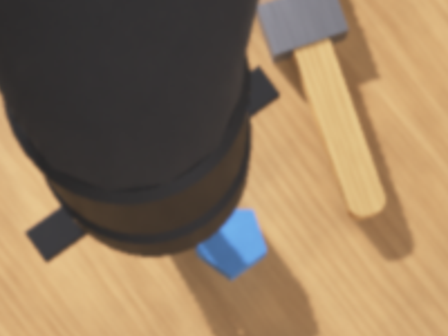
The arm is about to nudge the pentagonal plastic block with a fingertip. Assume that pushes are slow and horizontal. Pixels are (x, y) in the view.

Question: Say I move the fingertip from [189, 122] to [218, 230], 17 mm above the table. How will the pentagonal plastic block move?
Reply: It slides, and turns counterclockwise by about 20° (seen from above).
